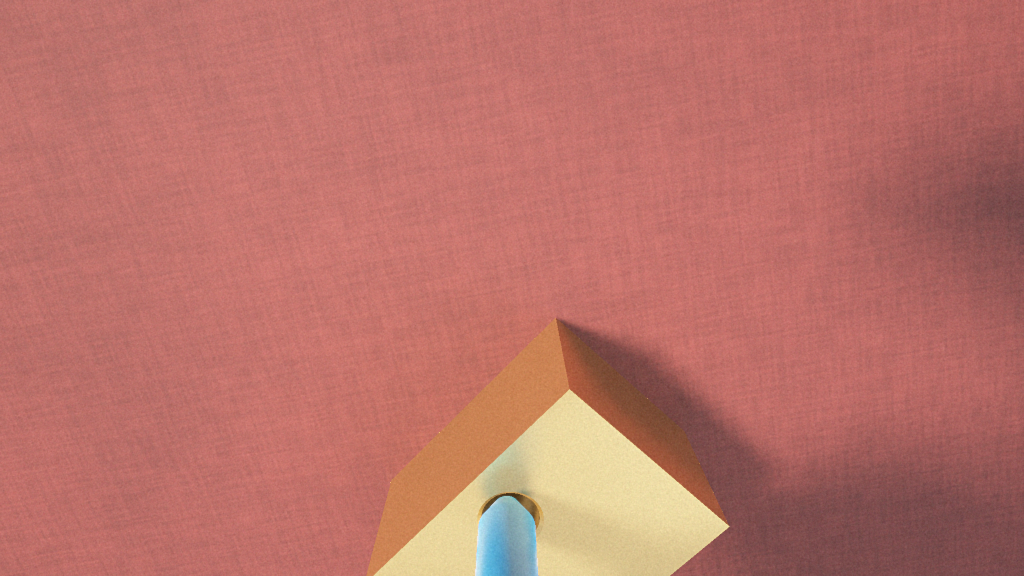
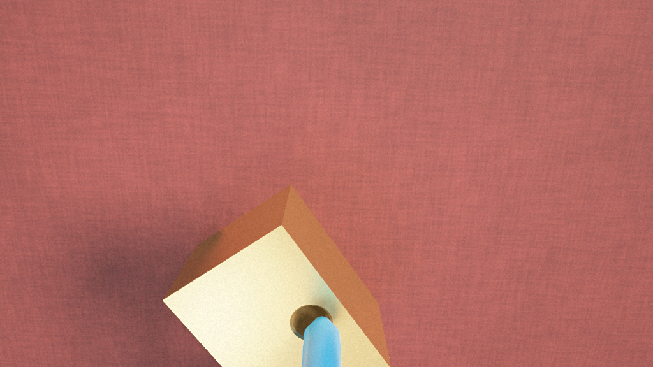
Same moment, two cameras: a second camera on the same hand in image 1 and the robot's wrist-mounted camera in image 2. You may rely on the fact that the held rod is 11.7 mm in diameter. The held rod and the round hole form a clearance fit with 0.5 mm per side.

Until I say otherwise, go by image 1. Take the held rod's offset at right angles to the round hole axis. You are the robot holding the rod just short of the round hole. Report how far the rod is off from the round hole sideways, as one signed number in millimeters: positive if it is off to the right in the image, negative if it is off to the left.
-0.8 mm

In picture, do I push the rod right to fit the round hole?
Yes

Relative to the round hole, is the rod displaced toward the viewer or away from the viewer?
Toward the viewer
